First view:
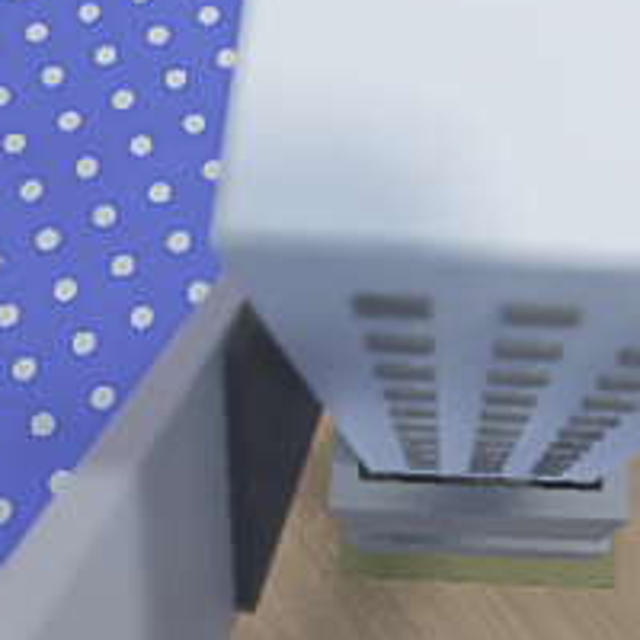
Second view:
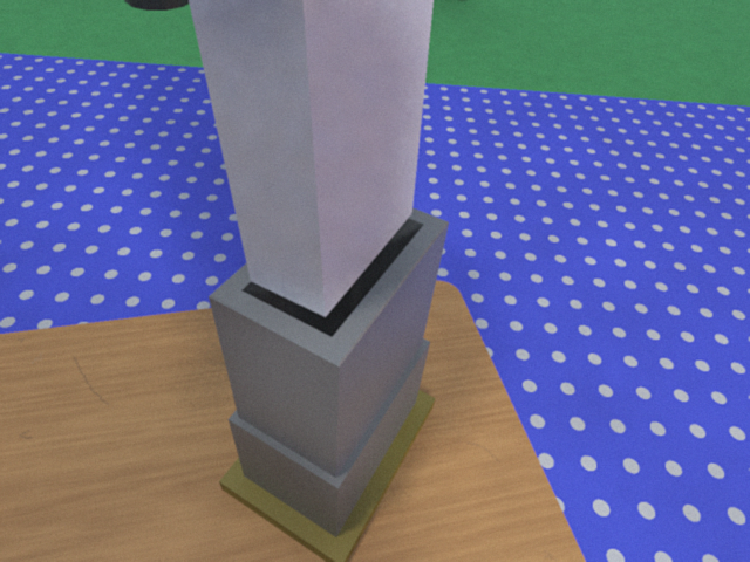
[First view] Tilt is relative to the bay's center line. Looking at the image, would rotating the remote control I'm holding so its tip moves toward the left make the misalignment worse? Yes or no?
Yes
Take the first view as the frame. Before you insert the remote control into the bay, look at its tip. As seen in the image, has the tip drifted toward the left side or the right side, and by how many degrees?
The left side, 2 degrees
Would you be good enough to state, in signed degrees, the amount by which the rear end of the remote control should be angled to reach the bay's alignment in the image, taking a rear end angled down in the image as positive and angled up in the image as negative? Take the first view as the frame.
-2°
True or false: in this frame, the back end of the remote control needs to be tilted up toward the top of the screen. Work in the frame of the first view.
True
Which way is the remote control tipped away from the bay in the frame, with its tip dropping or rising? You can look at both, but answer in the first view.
rising
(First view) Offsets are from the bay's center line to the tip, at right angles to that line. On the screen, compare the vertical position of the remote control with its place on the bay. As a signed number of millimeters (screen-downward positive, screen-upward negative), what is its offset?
+0.7 mm
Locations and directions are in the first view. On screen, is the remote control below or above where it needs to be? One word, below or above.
below
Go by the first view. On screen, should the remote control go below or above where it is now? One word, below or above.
above
